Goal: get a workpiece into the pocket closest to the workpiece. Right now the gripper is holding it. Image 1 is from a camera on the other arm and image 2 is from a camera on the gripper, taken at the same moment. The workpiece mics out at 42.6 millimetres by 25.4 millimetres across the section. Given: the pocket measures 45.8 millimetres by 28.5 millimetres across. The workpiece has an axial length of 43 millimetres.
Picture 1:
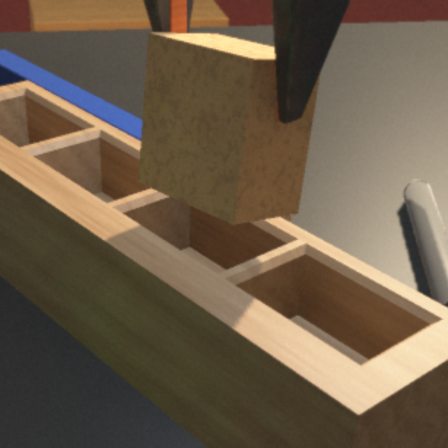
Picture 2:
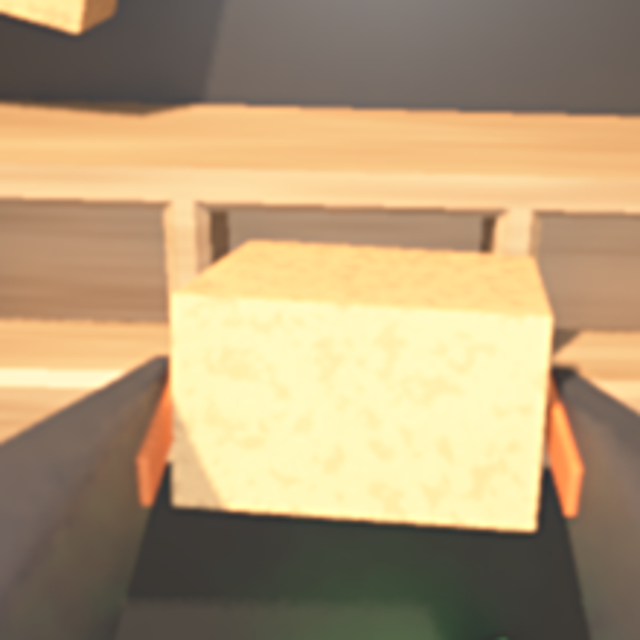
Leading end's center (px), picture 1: (216, 198)
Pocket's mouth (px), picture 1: (203, 222)
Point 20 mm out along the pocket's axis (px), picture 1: (205, 161)
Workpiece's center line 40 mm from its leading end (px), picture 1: (232, 55)
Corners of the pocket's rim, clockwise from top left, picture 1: (121, 207), (191, 183), (289, 238), (217, 268)
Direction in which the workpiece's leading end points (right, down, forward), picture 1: [-0.11, 0.89, 0.45]
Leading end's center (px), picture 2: (387, 330)
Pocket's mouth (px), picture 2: (352, 302)
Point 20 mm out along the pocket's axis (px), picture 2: (349, 352)
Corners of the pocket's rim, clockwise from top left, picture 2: (206, 213), (498, 220), (487, 383), (214, 378)
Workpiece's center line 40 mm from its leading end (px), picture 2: (358, 407)
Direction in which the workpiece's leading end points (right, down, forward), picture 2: [0.07, -0.25, 0.97]
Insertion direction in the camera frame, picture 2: [-0.02, -0.41, 0.91]
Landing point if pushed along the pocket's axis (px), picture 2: (386, 304)
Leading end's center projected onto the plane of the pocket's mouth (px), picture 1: (214, 230)

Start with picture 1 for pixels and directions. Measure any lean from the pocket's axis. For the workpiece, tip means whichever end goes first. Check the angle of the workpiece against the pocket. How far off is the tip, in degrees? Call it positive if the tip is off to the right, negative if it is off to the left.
-4°

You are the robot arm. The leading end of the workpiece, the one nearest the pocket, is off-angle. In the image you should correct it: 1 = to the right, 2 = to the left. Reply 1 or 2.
1

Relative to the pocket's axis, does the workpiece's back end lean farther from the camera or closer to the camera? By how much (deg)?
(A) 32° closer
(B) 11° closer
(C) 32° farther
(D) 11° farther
D

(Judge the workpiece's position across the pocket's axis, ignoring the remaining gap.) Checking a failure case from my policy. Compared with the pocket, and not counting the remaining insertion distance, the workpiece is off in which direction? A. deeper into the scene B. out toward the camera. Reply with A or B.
B

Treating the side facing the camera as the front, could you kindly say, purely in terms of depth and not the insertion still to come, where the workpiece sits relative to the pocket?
In front of it

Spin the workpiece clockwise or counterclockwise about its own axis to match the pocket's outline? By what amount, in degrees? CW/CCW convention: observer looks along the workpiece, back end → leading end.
Counterclockwise, 1°

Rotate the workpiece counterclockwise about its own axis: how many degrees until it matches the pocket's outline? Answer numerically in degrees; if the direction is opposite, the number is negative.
+1

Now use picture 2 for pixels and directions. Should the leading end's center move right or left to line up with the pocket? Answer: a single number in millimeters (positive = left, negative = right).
+5.6
